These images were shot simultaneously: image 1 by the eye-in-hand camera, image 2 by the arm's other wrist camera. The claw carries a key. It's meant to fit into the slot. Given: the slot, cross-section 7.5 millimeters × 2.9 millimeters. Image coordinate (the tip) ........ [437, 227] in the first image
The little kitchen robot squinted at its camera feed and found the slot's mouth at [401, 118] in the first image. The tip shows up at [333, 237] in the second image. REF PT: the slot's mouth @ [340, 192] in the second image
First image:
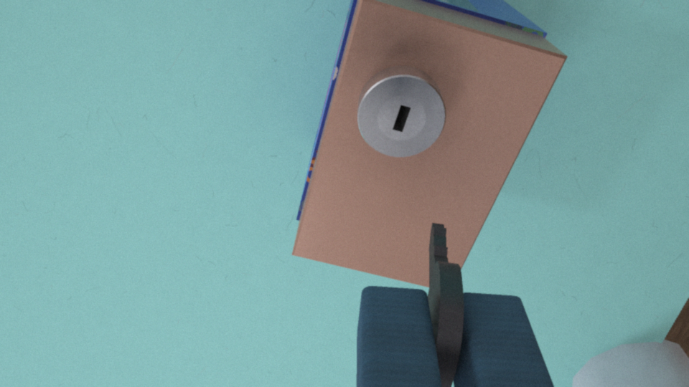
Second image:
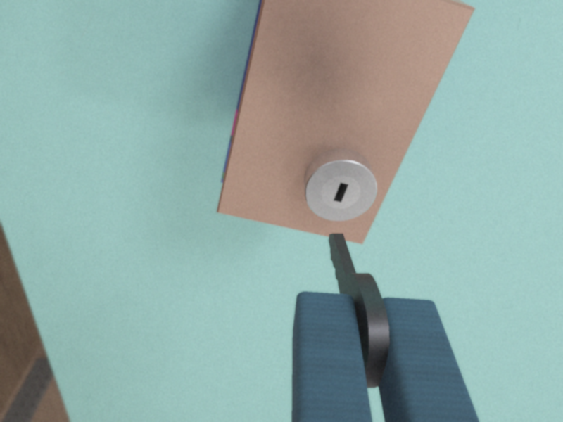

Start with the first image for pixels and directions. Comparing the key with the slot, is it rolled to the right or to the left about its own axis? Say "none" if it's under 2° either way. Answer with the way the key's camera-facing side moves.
left
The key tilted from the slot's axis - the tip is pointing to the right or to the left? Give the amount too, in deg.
right, 5.4°
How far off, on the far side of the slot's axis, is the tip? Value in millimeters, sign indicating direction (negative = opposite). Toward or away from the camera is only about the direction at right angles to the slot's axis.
11.4
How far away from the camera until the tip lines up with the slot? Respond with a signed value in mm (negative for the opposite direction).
-11.4
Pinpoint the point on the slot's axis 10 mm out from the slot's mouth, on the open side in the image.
[403, 133]
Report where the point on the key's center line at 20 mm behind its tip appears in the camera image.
[439, 289]
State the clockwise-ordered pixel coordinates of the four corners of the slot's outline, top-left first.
[400, 104], [411, 107], [402, 132], [392, 129]
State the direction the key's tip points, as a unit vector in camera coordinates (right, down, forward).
[0.14, -0.51, 0.85]
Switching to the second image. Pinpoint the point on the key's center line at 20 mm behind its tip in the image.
[350, 294]
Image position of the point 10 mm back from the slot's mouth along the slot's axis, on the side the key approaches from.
[344, 209]
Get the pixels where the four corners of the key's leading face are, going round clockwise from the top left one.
[329, 234], [339, 234], [338, 240], [328, 240]
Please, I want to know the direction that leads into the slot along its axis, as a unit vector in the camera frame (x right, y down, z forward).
[0.01, -0.57, 0.82]
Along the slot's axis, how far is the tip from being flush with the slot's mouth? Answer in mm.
37.6 mm
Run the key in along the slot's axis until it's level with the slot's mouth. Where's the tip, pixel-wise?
[323, 165]
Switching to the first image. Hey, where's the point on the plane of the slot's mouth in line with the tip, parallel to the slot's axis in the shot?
[421, 152]
